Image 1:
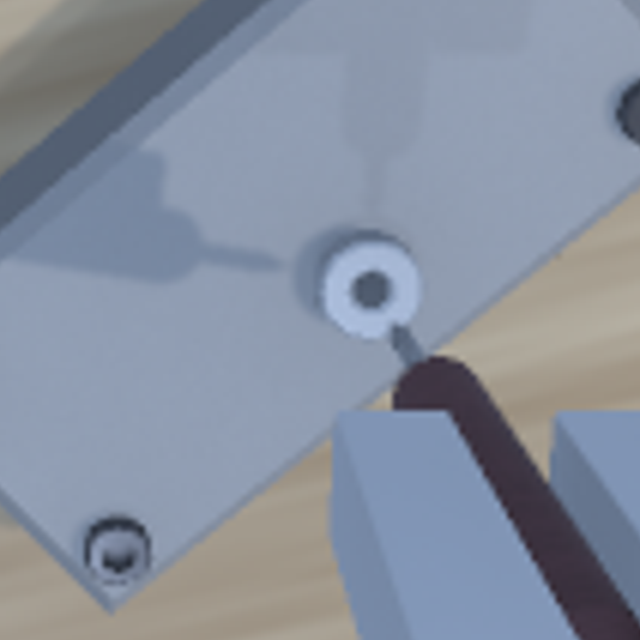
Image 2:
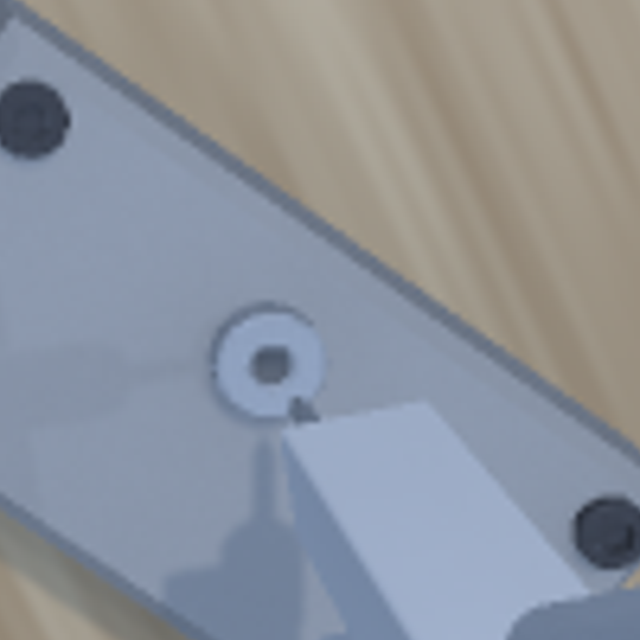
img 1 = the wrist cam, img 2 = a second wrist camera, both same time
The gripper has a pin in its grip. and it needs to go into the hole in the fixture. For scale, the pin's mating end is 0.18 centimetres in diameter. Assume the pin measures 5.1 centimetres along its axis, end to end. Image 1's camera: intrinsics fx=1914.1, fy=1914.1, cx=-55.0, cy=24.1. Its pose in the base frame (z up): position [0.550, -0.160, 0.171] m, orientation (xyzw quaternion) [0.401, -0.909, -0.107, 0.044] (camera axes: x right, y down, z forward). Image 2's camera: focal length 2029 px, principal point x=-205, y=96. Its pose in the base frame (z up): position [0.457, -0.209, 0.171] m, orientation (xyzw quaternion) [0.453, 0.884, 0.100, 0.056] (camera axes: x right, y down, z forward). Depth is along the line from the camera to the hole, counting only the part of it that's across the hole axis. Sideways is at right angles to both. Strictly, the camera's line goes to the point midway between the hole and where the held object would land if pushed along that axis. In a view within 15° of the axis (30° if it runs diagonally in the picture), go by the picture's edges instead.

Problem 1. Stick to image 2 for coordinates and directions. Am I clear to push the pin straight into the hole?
Yes. It's lined up and straight, so guide it straight in.
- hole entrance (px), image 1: x=372, y=292
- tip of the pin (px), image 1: x=392, y=323
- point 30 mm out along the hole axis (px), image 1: x=464, y=452
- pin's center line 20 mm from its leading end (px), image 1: x=456, y=431
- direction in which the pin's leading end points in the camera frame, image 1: [0.00, -0.23, 0.97]
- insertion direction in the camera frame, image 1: [0.01, -0.23, 0.97]
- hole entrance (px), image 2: x=273, y=368
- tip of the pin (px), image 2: x=292, y=397
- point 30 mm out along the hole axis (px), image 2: x=375, y=534
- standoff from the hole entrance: 0.66 cm
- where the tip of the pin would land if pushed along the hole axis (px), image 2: x=273, y=366
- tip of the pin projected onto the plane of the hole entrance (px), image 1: x=374, y=292
